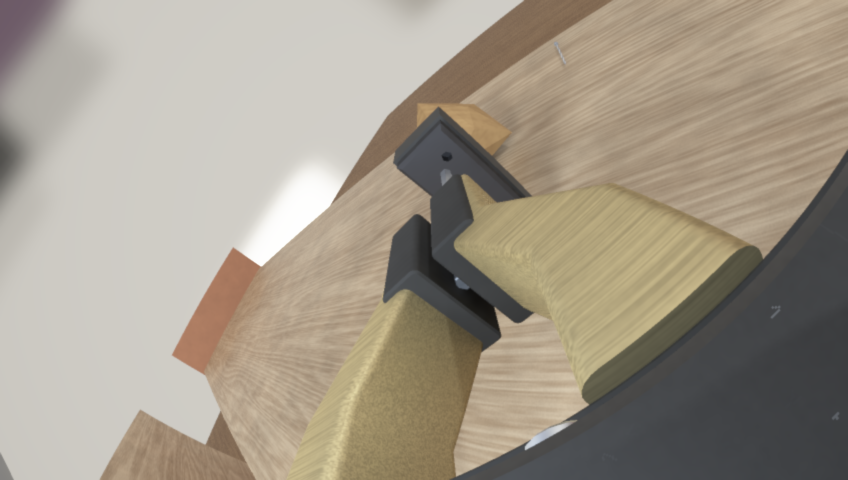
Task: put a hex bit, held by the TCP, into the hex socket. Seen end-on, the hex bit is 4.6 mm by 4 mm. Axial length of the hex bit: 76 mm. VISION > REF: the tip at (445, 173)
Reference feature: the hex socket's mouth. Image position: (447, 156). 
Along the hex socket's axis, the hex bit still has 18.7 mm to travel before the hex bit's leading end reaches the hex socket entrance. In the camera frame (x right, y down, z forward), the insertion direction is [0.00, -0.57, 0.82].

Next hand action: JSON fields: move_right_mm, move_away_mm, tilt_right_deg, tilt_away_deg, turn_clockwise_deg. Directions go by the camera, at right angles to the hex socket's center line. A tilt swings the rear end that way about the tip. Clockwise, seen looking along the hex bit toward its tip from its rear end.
{"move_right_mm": 1.5, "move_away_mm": 0.4, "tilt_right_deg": -1, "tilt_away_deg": 7, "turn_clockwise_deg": 0}

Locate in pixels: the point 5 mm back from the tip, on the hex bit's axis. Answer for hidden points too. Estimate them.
(446, 177)

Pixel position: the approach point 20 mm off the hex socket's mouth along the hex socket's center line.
(449, 175)
